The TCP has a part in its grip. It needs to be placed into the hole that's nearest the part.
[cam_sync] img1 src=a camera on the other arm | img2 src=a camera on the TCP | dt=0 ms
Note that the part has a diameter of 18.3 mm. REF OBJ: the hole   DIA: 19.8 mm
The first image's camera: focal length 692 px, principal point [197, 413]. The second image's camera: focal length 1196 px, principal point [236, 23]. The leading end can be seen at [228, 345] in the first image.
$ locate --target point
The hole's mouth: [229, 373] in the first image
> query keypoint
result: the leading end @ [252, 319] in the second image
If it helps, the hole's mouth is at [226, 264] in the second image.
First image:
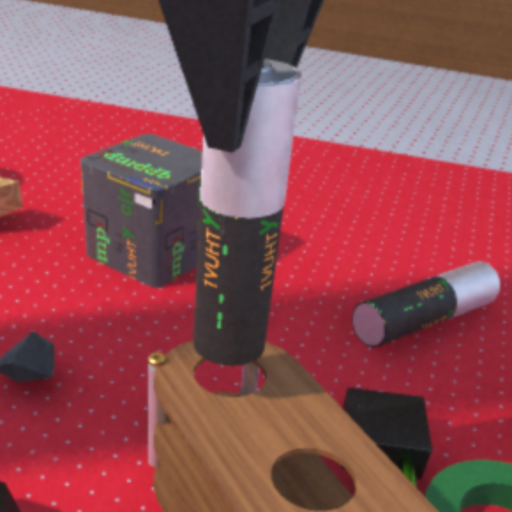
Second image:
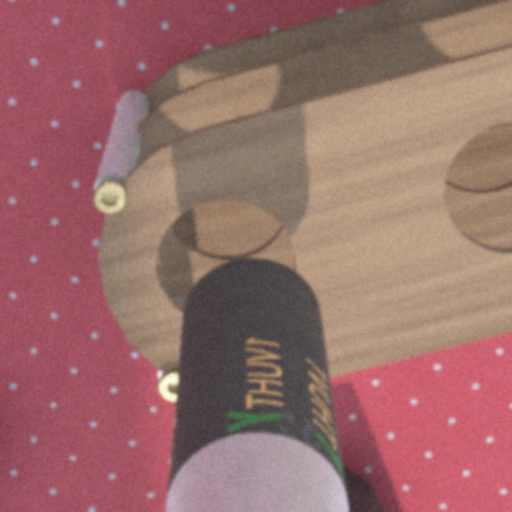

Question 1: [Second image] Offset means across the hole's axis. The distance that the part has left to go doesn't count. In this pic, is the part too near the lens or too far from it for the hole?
Too far
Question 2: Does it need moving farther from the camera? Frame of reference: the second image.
No.
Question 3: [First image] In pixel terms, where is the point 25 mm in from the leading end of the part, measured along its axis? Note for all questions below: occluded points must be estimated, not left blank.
[237, 256]
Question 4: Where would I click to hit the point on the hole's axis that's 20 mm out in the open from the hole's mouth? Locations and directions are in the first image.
[236, 310]
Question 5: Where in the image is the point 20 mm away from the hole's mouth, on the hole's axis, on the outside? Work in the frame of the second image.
[224, 336]
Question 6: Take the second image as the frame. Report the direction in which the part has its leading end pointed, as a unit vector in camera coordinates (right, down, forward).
[0.00, -0.26, 0.97]
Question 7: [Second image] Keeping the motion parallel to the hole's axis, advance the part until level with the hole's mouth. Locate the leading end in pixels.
[250, 276]
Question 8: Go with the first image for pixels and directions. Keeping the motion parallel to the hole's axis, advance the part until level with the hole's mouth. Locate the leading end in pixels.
[225, 382]
